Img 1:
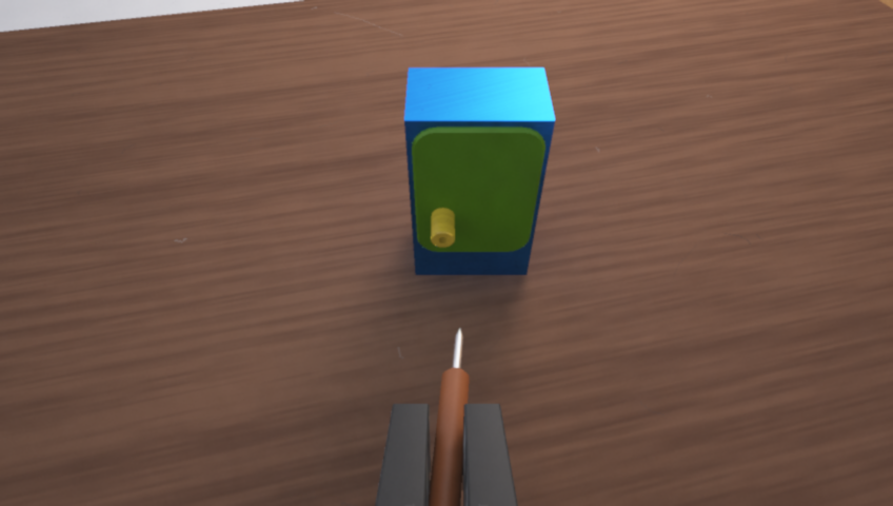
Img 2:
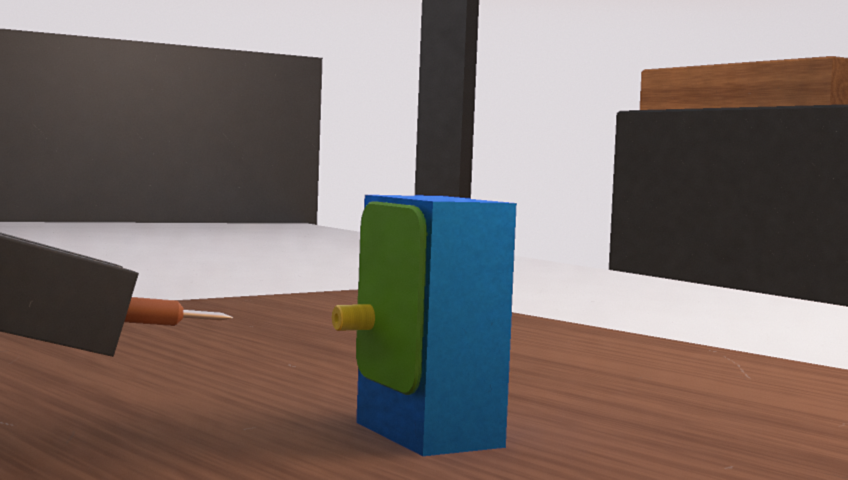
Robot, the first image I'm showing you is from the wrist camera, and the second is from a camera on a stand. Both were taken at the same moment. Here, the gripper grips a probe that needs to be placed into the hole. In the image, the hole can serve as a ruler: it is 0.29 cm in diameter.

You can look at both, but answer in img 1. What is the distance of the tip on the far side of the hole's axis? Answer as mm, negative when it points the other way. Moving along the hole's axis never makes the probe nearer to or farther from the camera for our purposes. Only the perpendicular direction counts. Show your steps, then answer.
Img 1: tip at (460, 328), hole at (442, 240)
Img 2: tip at (232, 317), hole at (336, 318)
Let g be the gap along the axis, d the offset away from img 1's camera, and s the offset to the right in img 1
s ≈ 4.7 mm
In img 1 it looks 23.1 mm out along the axis: 0.75 g + 0.66 d - 0.01 s = 23.1
In img 2 it looks -1.2 mm across the axis (down is positive): 0.99 d + 0.14 s = -1.2
Solving: g = 32.5 mm, d = -1.9 mm
So: -1.9
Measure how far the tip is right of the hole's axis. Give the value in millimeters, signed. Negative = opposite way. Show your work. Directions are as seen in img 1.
Tip at (460, 328), hole at (442, 240)
Gap along the axis ≈ 32.7 mm
Pushed straight in, it lands at (458, 236)
Its miss has a component of 15.5 px right
Scale that way ≈ 3.28 px/mm
Offset = 15.5 / 3.28 = 4.7 mm
So: 4.7
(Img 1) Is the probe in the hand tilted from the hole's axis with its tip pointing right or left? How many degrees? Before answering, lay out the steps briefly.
Tip at (460, 328)
30 mm back along its center line: (450, 433)
If it were straight, that would be at (462, 439)
The difference has a component of 11.7 px left
At about 4.41 px/mm, that's 11.7 / 4.41 = 2.7 mm
Its back end leans asin(2.7 / 30) = 5° that way, so its tip points right
So: Right, 5 deg
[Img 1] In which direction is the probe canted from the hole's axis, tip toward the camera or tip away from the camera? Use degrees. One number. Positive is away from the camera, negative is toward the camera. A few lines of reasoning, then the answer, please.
Tip at (460, 328)
30 mm back along its center line: (450, 433)
If it were straight, that would be at (462, 439)
The difference has a component of 4.9 px toward the camera
At about 1.71 px/mm, that's 4.9 / 1.71 = 2.9 mm
Its back end leans asin(2.9 / 30) = 6° that way, so its tip points away from the camera
So: 6
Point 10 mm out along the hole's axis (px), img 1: (442, 265)
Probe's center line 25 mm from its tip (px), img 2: (137, 310)
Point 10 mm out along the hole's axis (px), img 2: (303, 319)
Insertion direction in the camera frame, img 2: [0.87, 0.00, 0.49]
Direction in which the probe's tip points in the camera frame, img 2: [0.91, 0.10, 0.41]
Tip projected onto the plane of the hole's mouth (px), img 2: (343, 313)
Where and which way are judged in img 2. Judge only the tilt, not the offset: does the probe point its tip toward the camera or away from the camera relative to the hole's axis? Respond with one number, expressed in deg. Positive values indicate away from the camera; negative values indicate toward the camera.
-4
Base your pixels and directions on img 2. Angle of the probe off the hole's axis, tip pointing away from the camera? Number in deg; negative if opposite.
-4
